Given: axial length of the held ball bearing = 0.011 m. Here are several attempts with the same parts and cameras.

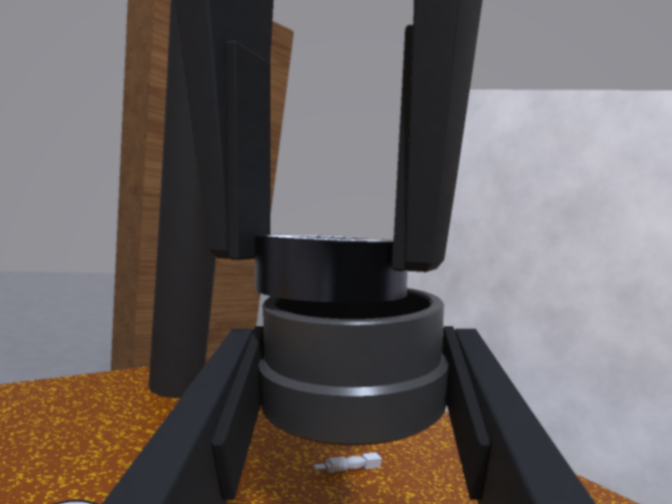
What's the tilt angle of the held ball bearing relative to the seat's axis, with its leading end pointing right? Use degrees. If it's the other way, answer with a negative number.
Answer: -3
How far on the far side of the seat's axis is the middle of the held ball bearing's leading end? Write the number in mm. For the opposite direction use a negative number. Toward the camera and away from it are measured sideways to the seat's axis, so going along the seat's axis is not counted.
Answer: 1.9
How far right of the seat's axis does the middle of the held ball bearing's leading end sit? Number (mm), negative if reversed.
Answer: -4.6
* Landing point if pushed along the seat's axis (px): [331, 298]
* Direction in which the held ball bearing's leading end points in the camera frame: [-0.04, 0.97, 0.23]

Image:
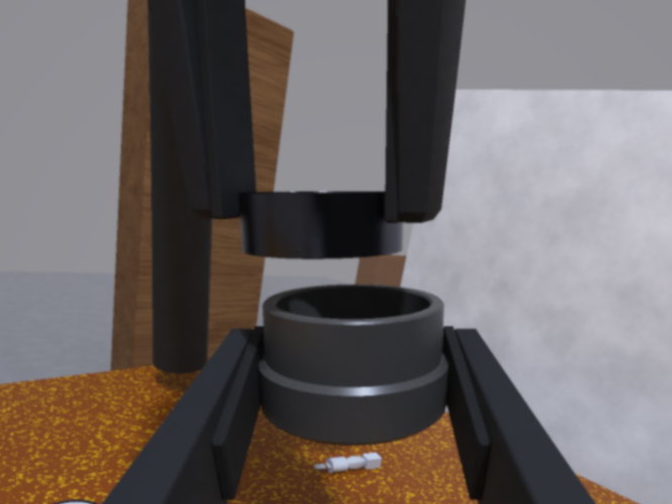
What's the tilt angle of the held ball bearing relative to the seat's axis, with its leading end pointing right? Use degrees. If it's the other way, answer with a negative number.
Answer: 0
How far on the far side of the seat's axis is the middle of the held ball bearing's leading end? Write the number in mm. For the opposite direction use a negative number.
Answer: -1.3
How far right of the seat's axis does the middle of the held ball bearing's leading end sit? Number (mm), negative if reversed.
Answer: -6.1
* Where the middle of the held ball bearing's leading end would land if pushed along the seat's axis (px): [324, 301]
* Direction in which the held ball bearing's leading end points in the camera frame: [0.00, 0.96, 0.29]
